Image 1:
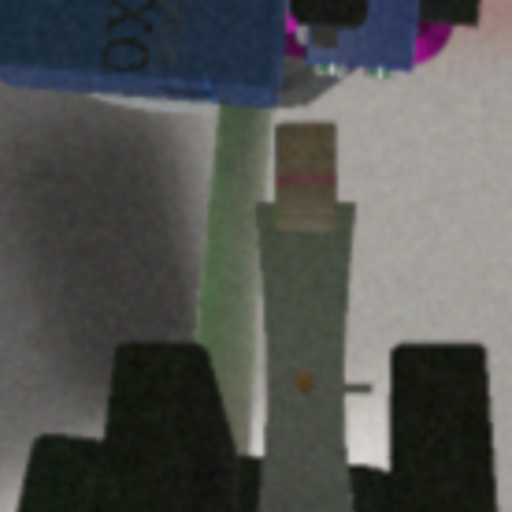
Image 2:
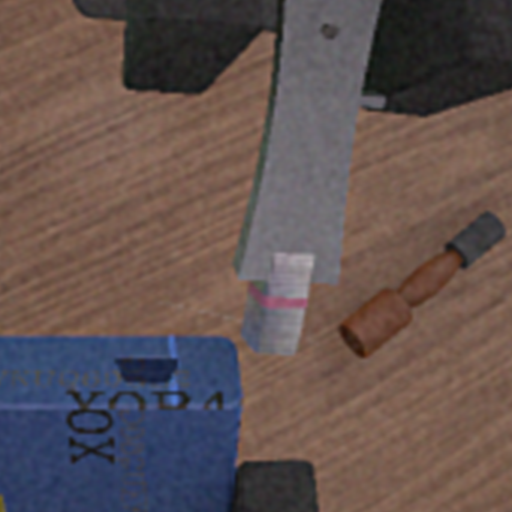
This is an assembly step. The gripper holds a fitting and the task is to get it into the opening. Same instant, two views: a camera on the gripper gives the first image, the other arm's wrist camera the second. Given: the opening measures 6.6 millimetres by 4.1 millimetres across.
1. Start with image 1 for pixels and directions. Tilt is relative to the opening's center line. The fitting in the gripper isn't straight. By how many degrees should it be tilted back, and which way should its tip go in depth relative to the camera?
7°, tip toward the camera
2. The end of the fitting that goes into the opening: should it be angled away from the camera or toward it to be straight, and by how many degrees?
Toward the camera, 7°
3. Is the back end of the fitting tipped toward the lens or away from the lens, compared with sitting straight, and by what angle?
Toward the lens, 7°
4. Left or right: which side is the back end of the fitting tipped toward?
Right
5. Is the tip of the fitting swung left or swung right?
It's swung left.
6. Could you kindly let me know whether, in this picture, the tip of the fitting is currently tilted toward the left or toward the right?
The tip is tilted toward the left.
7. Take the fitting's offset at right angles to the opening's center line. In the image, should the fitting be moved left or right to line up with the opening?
Left
